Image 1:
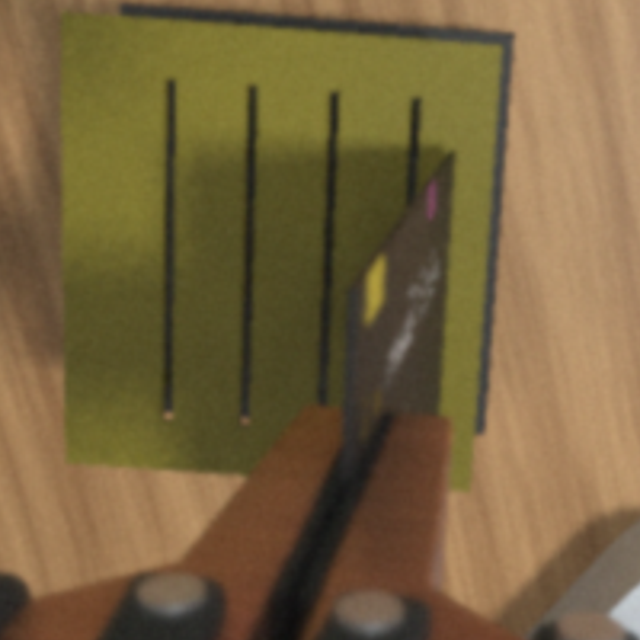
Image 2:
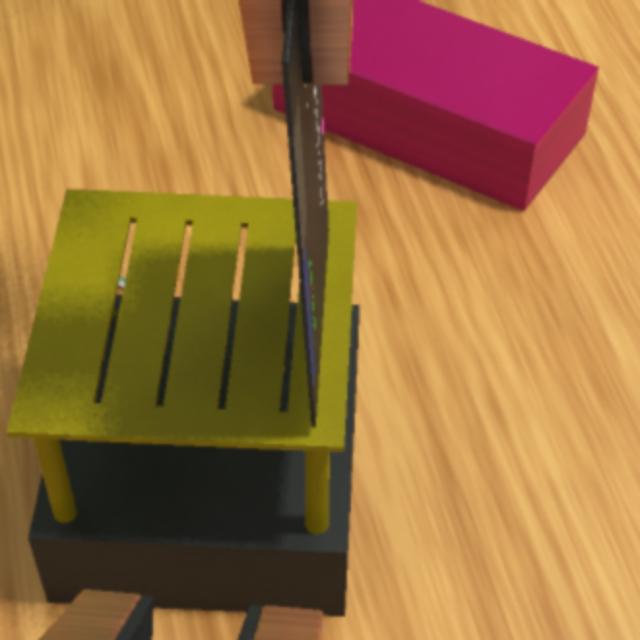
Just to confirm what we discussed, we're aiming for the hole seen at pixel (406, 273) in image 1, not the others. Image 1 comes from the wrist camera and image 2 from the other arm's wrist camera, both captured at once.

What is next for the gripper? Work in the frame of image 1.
Swing the held piece's tail end 3° right and 2° toward the top of the picture, pivoting on its leading end. Shift the held piece 5.8 mm left and 7.0 mm toward the top of the picture. Then slide it straight in.
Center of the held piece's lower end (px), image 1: [442, 322]
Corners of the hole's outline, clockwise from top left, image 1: [410, 101], [421, 102], [402, 435], [392, 434]
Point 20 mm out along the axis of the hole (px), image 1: [394, 300]
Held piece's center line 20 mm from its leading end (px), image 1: [427, 360]
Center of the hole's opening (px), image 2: [292, 313]
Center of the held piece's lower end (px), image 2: [320, 324]
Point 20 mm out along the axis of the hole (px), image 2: [291, 242]
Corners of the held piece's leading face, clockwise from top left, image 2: [324, 235], [329, 235], [316, 422], [311, 422]
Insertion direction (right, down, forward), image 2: [-0.02, 0.58, 0.81]
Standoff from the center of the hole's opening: 3.8 mm
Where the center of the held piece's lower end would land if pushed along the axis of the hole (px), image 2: [320, 336]
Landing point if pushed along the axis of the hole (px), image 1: [444, 316]
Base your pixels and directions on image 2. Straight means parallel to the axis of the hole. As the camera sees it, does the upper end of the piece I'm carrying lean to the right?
No
